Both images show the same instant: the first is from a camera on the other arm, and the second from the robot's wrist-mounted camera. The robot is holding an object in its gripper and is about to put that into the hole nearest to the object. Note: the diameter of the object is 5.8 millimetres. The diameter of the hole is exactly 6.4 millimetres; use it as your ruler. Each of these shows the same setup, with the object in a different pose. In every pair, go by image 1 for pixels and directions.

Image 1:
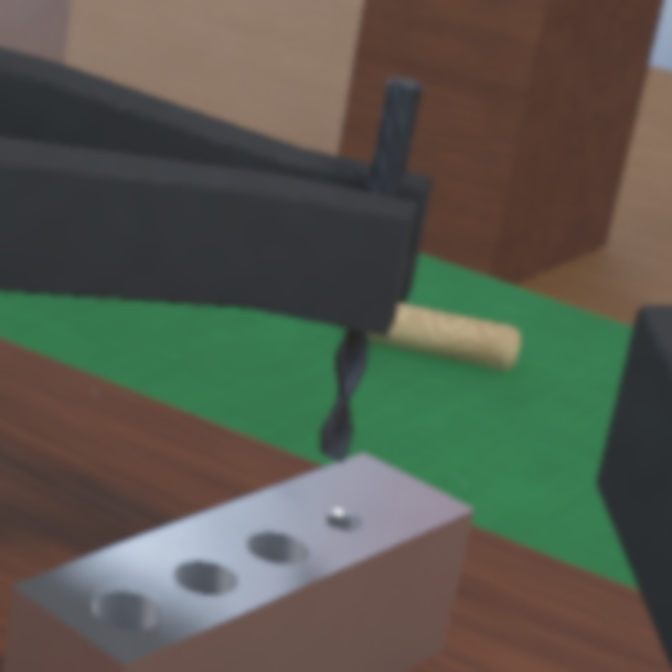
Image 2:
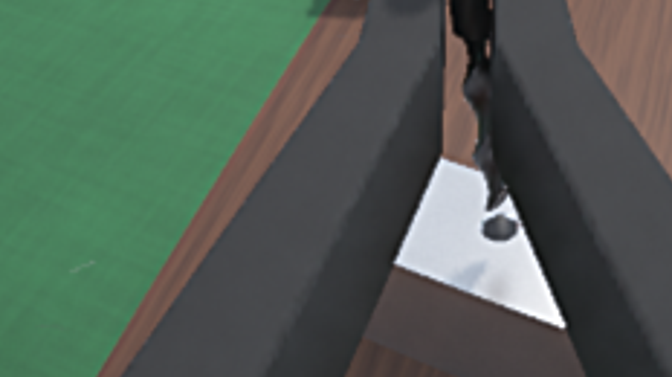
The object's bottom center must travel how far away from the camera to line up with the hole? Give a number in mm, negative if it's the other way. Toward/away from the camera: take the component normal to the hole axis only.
-0.9

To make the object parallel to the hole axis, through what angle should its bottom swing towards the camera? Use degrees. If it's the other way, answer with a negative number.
-4

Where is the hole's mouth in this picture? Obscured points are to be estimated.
[342, 520]

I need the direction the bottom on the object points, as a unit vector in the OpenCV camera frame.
[-0.14, 0.94, 0.31]

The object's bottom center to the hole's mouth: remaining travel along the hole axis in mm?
11.6 mm

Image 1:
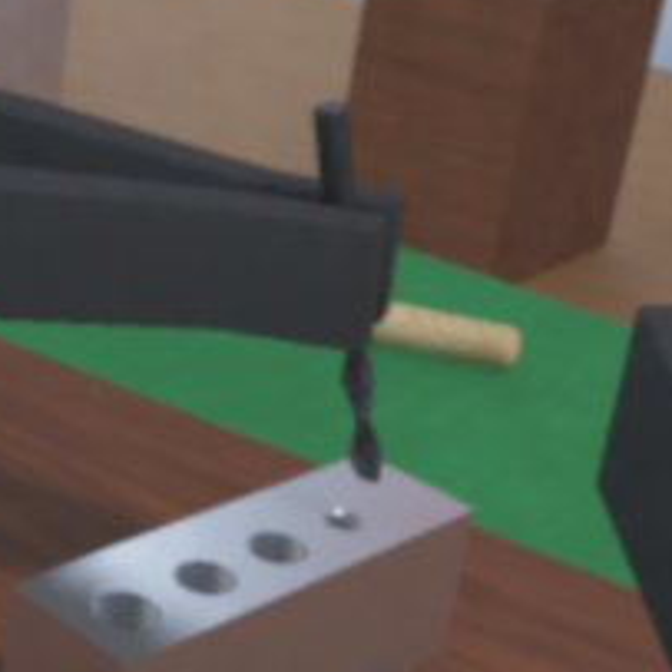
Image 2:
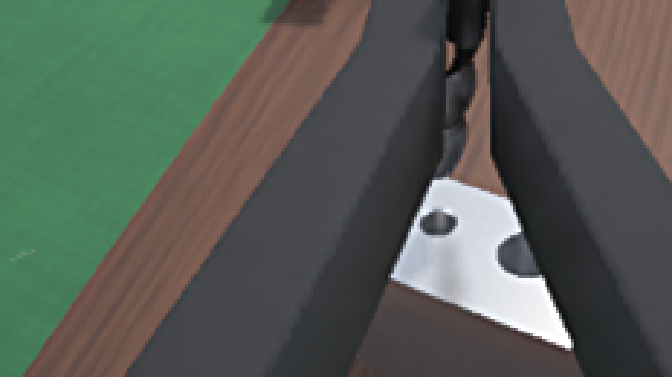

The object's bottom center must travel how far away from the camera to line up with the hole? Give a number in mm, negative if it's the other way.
+1.9

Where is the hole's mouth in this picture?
[342, 520]

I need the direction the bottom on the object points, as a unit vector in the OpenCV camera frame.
[0.15, 0.92, 0.37]

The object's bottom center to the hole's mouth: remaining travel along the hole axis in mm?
10.3 mm

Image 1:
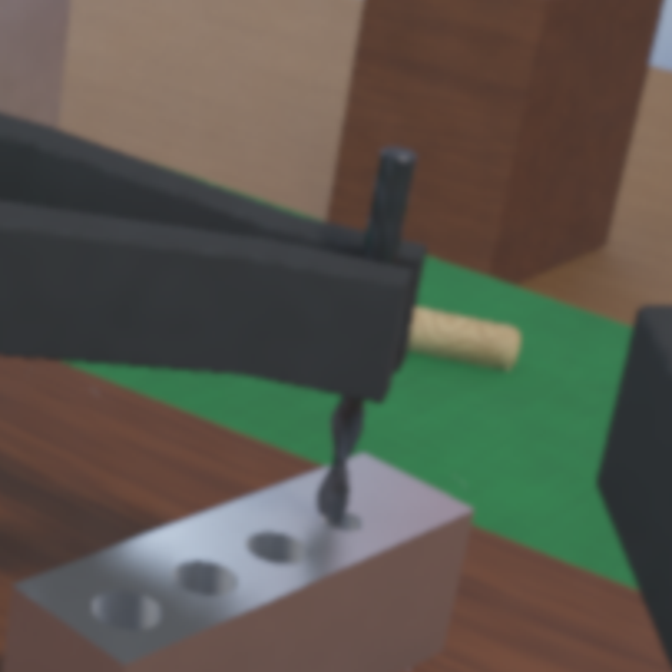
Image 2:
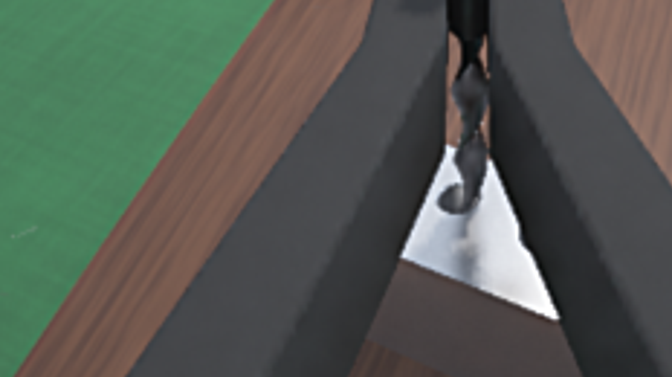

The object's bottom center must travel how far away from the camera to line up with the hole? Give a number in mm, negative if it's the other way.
+2.2

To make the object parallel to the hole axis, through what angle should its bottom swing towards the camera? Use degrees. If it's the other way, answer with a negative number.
0

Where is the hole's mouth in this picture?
[342, 520]

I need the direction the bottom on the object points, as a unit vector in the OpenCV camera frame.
[-0.12, 0.92, 0.37]

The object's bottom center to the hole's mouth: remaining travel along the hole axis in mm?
1.6 mm
